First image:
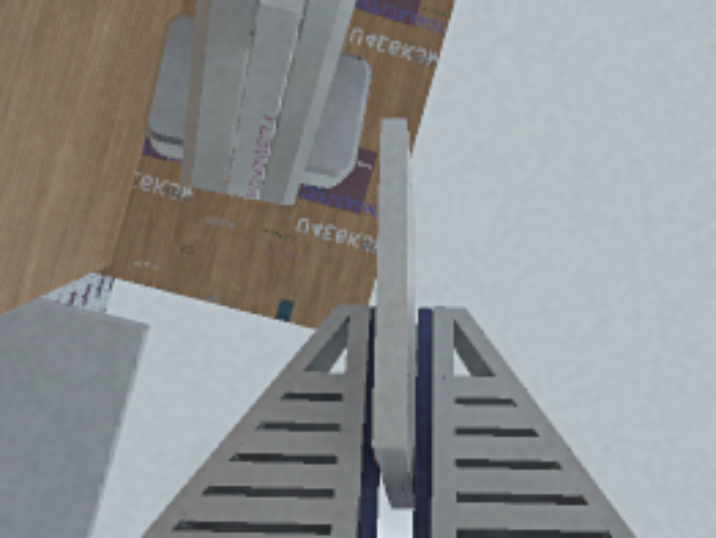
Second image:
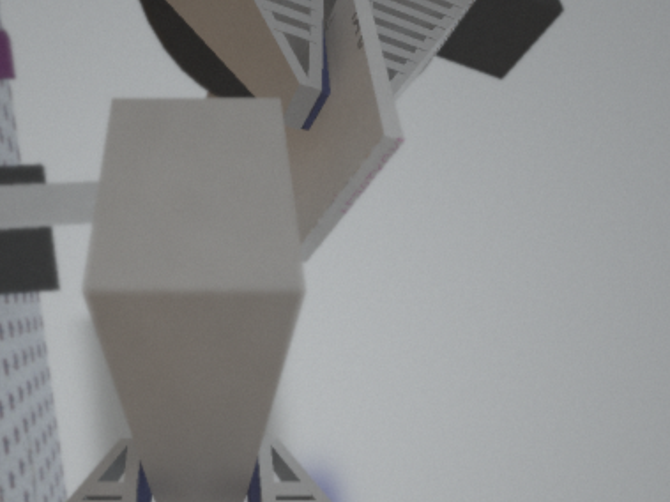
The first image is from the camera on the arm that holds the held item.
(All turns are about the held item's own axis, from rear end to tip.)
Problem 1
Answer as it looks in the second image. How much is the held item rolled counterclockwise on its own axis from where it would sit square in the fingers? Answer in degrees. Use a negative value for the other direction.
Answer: -4

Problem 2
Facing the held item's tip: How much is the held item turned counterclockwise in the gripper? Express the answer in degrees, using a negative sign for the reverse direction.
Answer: -4

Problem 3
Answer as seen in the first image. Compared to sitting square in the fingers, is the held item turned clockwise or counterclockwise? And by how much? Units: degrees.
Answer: Counterclockwise, 4°

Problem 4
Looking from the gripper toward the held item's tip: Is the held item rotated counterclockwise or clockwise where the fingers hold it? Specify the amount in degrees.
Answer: Counterclockwise, 4°
